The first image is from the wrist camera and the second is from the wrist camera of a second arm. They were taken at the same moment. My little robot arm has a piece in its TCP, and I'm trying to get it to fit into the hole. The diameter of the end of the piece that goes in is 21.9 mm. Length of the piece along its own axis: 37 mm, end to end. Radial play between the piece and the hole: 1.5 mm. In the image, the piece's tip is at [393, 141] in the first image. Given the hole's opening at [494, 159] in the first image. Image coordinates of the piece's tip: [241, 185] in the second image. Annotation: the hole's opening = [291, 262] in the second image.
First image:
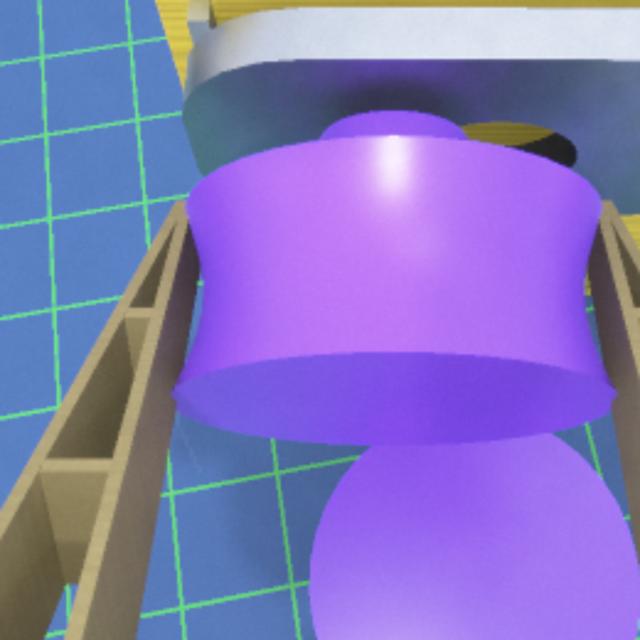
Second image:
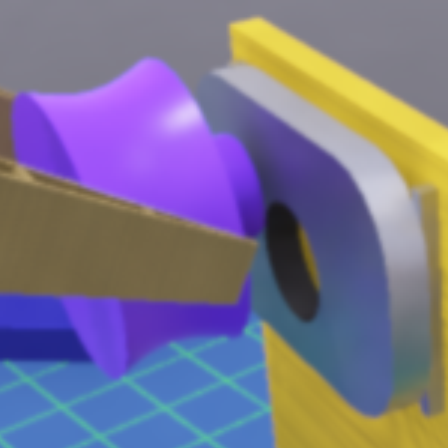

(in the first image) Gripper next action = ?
Tilt the piece's back end 3 deg to the near side, pivoting on its leading end. Shift the piece 14.9 mm right and 12.2 mm to the far side. Then slide it straight in.
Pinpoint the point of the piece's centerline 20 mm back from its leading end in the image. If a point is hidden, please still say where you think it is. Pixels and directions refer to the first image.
[393, 277]
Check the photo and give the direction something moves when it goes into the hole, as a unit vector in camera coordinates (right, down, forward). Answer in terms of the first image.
[0.00, -0.86, 0.51]
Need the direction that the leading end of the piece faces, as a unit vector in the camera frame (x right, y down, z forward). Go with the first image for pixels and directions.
[0.00, -0.88, 0.47]
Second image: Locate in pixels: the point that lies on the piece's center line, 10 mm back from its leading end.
[196, 199]
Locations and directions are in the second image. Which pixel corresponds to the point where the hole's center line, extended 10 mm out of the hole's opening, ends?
[245, 275]
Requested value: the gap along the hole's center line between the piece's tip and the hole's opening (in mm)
2.7
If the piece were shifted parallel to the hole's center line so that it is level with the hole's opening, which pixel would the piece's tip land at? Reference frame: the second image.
[253, 182]
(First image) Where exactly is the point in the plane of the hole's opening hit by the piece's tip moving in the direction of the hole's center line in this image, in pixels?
[393, 124]
